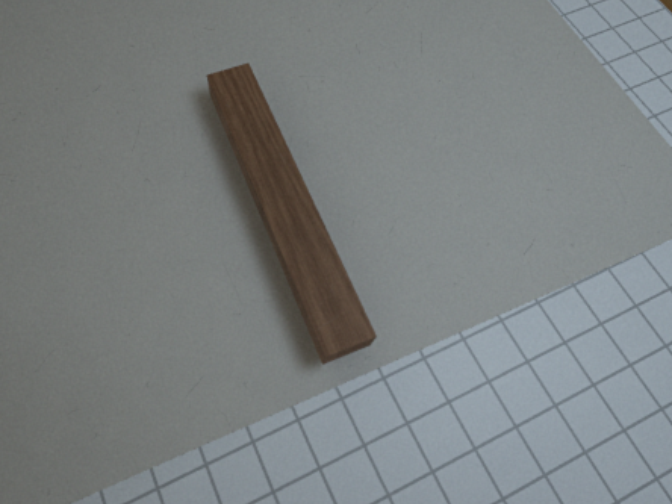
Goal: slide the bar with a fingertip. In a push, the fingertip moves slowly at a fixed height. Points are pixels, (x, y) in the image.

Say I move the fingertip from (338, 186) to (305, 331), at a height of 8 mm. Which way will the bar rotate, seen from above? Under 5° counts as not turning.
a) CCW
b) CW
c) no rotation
b
